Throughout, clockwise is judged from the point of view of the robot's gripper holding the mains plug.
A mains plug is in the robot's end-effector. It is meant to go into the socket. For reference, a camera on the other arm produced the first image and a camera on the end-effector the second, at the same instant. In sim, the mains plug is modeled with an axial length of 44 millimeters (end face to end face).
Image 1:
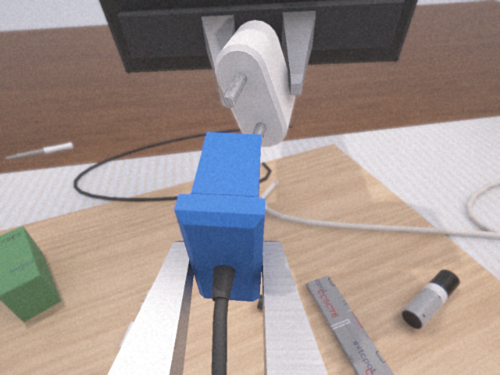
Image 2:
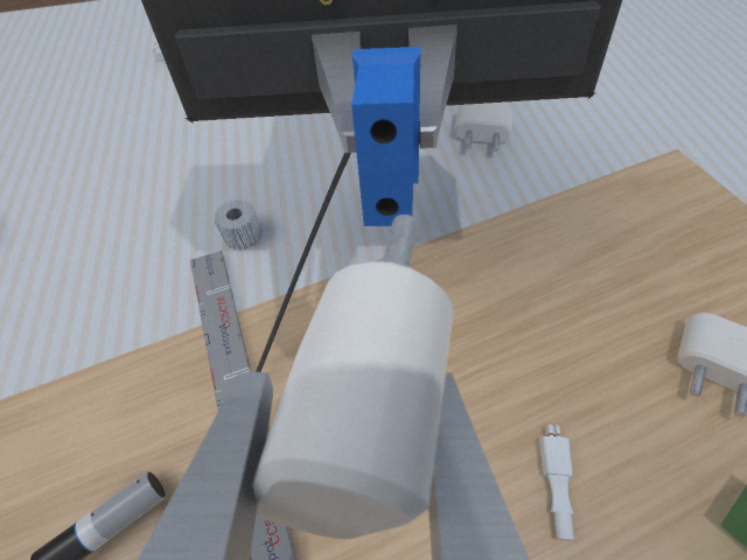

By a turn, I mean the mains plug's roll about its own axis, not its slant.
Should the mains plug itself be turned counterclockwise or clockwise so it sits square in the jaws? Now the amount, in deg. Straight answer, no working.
19 deg counterclockwise

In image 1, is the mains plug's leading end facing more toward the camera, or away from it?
Toward
